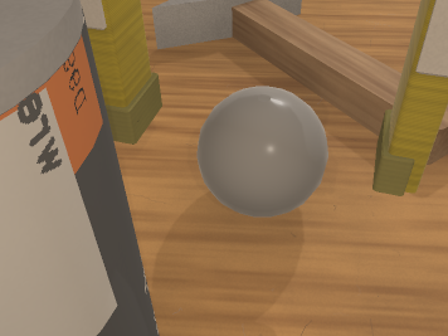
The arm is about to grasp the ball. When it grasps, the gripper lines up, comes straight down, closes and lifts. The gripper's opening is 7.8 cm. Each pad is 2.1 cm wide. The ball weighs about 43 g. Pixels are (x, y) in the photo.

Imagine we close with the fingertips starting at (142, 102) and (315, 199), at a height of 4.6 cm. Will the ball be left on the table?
Yes.
